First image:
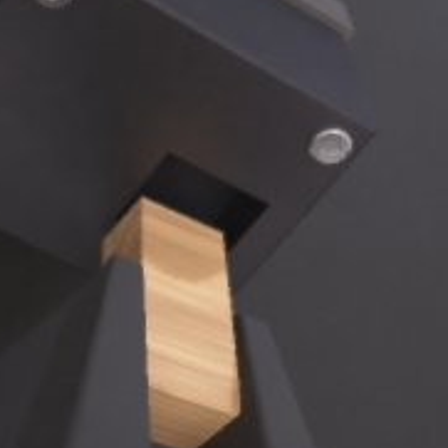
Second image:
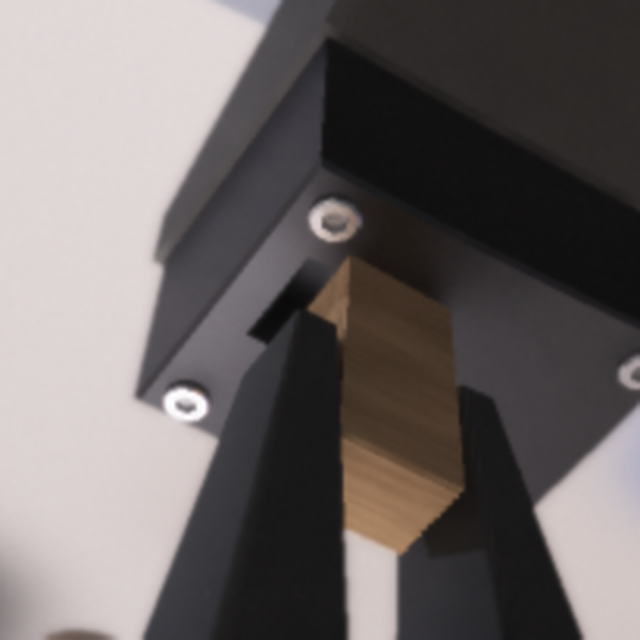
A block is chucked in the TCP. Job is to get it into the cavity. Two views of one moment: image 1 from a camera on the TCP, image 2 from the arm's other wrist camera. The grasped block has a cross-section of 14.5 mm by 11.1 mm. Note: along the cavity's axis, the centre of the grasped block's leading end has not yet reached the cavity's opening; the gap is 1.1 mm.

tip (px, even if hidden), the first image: (162, 235)
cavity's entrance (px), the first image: (192, 212)
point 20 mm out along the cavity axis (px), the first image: (196, 297)
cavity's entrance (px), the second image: (339, 328)
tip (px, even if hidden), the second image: (375, 311)
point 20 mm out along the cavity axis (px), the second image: (336, 438)
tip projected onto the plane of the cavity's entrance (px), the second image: (375, 306)
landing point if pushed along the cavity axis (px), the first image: (162, 231)
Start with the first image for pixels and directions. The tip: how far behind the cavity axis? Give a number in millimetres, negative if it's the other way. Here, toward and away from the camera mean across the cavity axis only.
4
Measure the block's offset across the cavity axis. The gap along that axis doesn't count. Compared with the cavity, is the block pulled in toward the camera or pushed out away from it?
Pushed out
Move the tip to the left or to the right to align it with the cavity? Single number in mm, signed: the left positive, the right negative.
-5
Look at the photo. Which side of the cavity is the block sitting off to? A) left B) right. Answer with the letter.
A
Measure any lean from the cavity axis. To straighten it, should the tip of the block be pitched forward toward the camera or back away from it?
The tip should be pitched back away from the camera.
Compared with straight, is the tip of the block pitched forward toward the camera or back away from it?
The tip is pitched forward toward the camera.
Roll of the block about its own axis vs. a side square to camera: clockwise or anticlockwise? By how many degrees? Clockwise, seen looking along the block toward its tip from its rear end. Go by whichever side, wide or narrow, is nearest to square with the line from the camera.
34 deg clockwise
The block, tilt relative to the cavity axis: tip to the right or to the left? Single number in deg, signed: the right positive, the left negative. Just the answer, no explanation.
-1
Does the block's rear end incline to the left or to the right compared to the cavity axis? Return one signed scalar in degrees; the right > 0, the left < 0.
1
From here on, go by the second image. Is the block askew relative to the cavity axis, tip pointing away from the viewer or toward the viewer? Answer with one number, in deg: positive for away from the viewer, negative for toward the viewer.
6
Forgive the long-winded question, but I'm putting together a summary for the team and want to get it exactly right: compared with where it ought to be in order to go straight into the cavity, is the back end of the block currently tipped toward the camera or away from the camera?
Toward
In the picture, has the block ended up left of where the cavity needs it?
No
